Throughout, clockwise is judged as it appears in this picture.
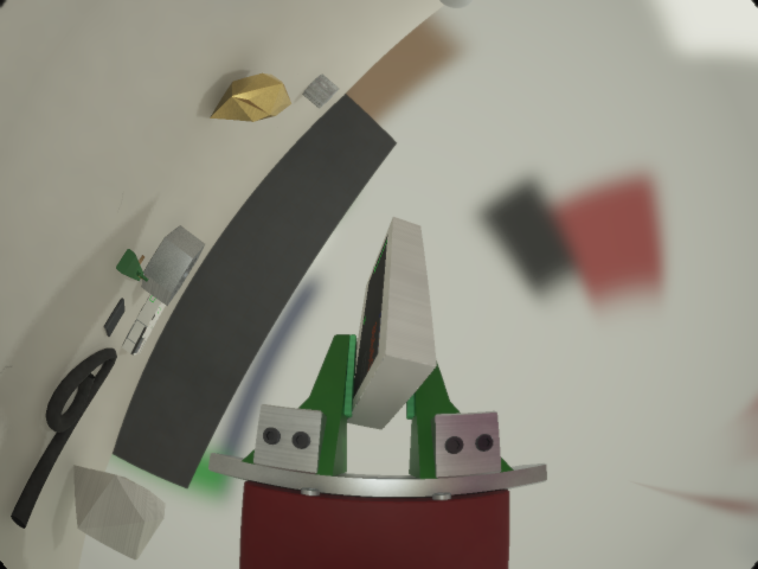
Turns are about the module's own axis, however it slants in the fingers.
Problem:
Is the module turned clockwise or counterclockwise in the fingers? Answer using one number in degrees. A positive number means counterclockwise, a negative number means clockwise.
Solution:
-18
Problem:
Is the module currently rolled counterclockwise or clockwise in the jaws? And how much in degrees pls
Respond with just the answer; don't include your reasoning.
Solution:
clockwise, 18°
